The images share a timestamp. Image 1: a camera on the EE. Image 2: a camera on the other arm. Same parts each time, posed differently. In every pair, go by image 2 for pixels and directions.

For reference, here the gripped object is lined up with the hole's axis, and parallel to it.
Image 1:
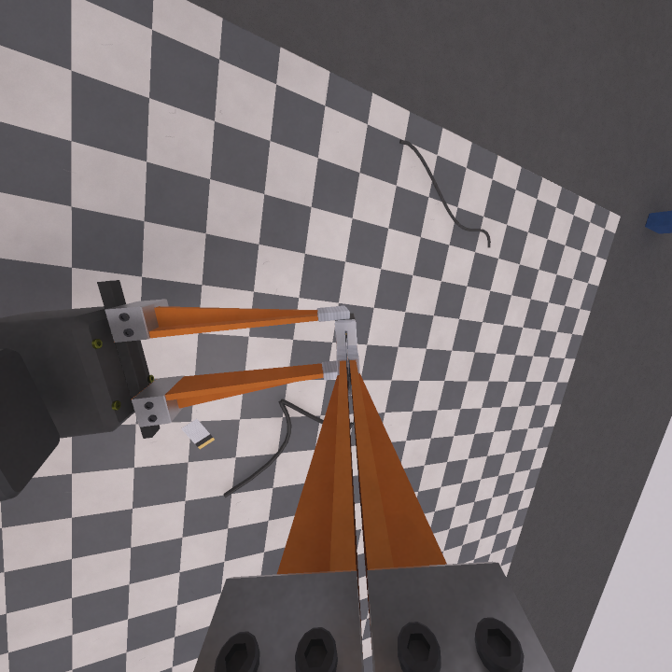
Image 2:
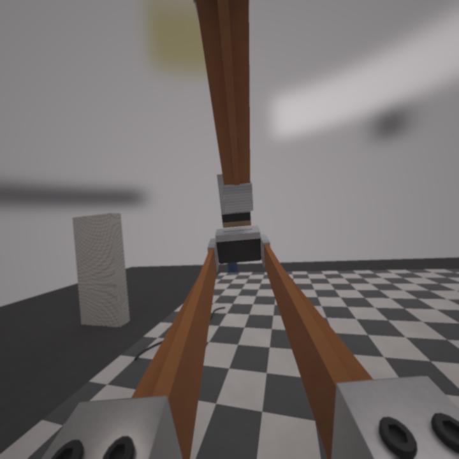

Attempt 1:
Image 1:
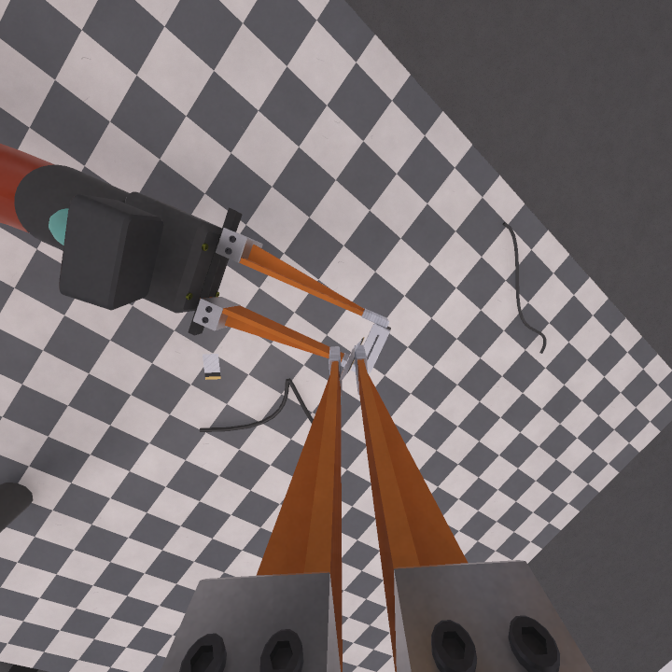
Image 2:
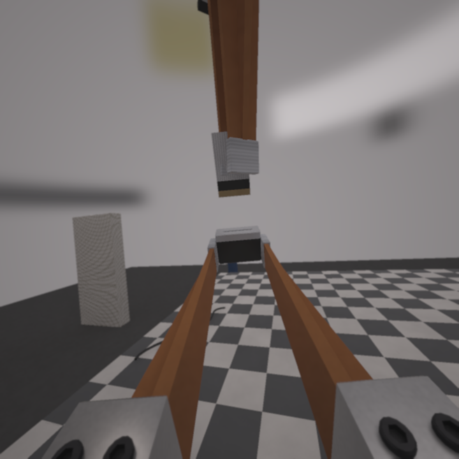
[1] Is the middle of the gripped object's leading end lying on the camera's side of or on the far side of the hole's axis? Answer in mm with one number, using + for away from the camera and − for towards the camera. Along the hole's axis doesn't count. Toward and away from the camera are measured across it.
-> -5.8
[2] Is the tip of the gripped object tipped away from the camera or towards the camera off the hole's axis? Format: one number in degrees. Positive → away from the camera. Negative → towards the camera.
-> 0
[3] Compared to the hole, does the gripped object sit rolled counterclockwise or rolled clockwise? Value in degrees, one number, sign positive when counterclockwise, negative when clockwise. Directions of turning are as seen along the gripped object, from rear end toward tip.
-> 1
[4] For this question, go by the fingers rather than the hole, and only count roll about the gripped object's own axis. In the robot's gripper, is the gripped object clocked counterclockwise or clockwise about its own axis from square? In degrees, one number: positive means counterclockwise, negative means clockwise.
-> -27
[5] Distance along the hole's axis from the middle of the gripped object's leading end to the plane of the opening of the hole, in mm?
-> 26.3 mm

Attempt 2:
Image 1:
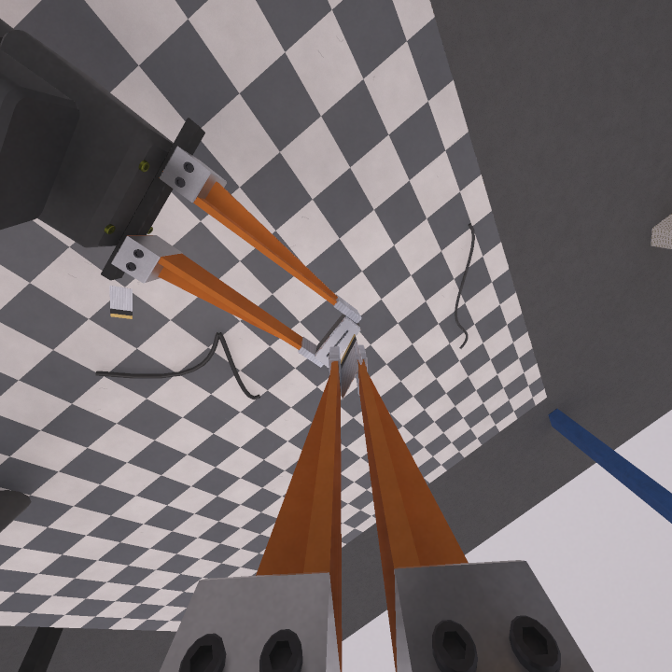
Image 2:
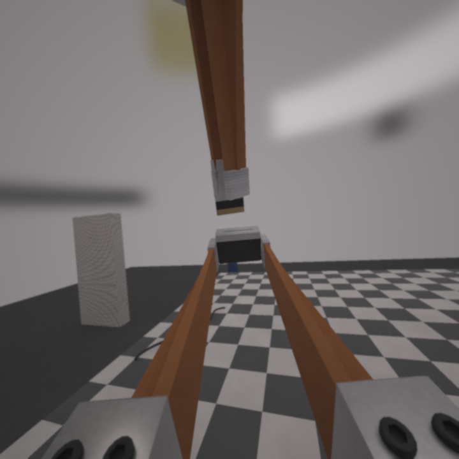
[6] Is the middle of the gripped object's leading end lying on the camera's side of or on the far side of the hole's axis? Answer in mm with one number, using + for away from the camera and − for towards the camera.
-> 4.1
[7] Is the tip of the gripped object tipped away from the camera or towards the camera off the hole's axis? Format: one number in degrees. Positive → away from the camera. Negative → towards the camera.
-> -3
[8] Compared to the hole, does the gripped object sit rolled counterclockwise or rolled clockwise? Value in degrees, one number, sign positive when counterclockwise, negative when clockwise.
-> 13
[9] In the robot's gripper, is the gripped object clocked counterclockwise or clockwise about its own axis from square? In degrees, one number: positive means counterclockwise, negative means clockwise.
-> -29
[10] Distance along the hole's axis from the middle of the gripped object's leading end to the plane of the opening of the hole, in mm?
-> 11.5 mm
